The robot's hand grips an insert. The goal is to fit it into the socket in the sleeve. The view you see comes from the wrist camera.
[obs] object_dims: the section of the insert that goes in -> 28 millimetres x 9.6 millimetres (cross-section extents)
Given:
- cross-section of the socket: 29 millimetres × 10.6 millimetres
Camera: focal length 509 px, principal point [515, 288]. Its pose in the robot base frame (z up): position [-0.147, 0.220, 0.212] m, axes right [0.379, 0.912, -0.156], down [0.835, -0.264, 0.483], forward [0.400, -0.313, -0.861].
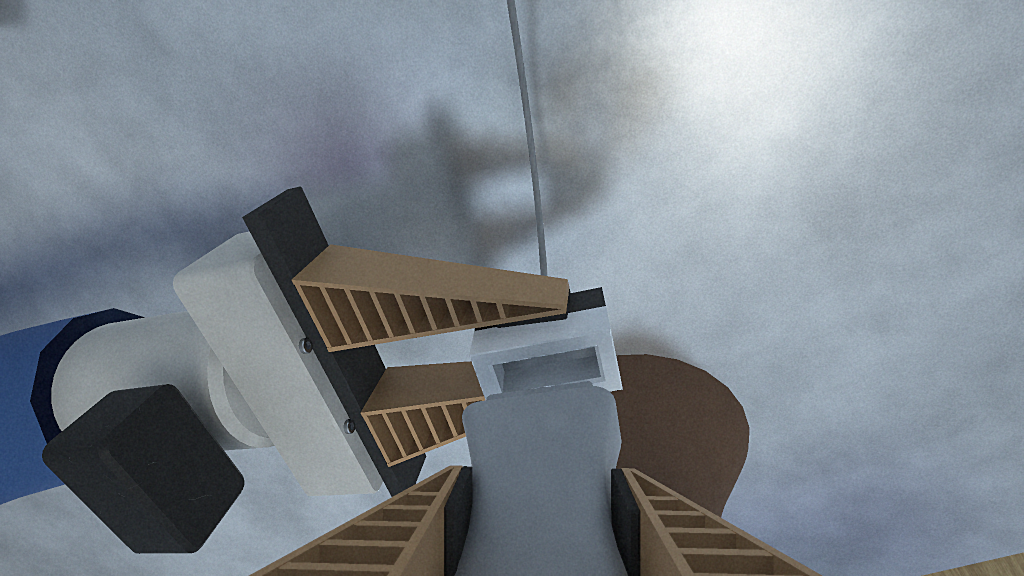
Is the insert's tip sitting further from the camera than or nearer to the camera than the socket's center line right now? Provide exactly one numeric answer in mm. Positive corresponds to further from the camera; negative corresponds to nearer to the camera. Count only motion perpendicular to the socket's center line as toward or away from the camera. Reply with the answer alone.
2

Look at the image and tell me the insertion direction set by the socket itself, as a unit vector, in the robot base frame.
[-0.03, -0.11, -0.99]

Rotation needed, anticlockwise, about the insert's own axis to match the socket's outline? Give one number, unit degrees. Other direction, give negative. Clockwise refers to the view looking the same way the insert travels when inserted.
2.5

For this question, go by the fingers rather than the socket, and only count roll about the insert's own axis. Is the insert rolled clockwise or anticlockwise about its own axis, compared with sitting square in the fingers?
anticlockwise

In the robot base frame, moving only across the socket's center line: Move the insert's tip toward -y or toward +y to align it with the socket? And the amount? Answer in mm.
+y, 2 mm

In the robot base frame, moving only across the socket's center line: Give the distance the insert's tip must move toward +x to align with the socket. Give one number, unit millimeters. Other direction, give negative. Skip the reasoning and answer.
-2

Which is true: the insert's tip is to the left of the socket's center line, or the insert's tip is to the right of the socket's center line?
left

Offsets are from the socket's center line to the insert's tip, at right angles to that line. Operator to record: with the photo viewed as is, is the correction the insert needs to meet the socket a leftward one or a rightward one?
Rightward
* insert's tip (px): [542, 401]
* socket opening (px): [546, 373]
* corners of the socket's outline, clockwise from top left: [492, 367], [594, 348], [601, 379], [501, 395]
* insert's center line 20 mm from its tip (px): [542, 457]
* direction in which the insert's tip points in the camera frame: [0.04, -0.45, 0.89]
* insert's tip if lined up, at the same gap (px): [547, 394]
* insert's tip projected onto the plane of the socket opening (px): [542, 379]
